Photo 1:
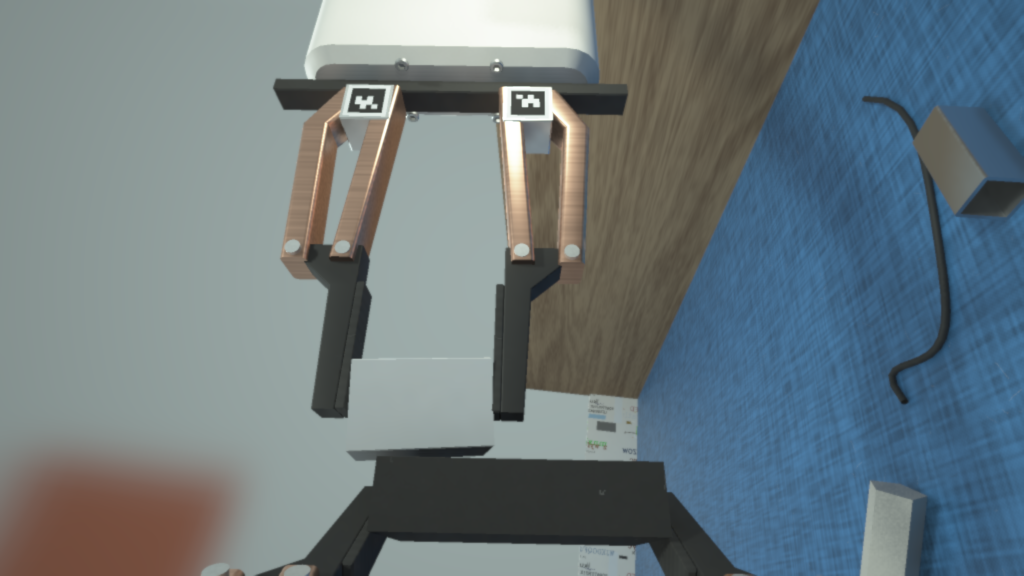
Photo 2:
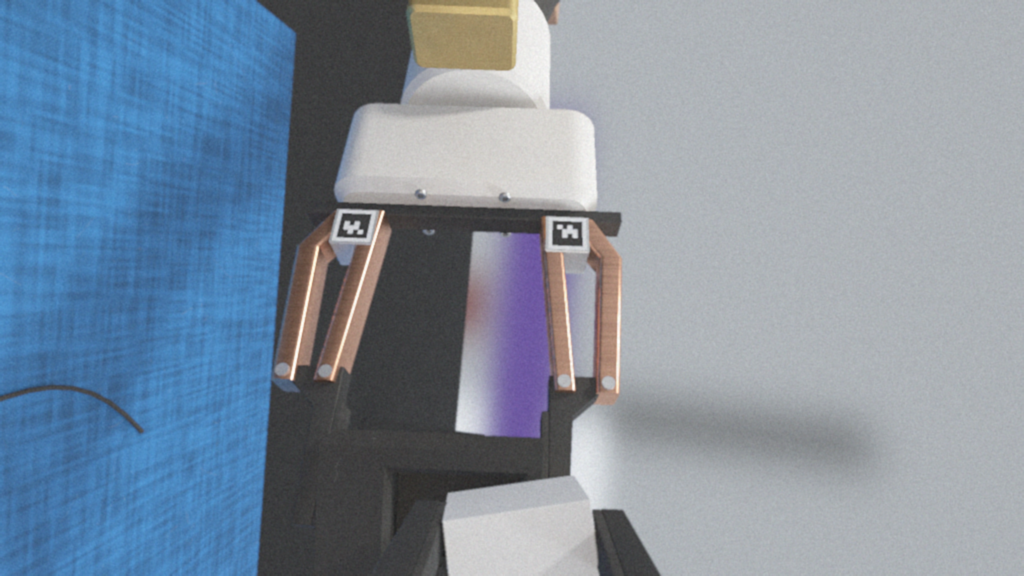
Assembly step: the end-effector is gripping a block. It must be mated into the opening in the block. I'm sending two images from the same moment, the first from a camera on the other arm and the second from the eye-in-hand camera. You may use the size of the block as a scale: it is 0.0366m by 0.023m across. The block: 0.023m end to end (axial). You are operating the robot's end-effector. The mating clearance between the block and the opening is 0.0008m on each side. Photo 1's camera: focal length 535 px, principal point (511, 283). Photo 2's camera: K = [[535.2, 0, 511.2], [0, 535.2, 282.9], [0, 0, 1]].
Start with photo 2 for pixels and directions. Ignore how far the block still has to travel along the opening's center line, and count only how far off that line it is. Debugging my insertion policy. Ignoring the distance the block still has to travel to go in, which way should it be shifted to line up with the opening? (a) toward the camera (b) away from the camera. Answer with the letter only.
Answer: b
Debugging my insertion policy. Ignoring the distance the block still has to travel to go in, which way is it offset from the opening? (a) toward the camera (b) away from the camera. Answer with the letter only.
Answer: a
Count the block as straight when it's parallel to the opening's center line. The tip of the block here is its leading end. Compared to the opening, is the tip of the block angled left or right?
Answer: Left.
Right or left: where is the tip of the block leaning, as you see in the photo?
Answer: left
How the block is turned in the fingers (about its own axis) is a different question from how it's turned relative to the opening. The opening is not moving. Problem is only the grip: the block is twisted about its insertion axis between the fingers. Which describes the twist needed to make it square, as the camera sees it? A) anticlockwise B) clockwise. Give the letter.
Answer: B
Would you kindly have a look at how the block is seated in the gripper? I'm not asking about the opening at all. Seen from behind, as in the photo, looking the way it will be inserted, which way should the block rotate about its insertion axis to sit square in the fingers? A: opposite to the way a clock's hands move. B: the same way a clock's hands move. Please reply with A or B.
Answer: B
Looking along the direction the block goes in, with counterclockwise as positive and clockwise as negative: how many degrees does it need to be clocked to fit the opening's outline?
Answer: -9°
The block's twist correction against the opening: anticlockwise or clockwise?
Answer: The twist correction is clockwise.
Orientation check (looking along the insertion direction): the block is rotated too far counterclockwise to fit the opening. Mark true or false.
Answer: True
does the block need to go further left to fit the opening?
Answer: yes
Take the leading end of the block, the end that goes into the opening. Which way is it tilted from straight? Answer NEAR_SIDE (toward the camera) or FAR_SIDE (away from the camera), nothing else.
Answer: FAR_SIDE
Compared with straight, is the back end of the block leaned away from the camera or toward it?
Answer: Toward the camera
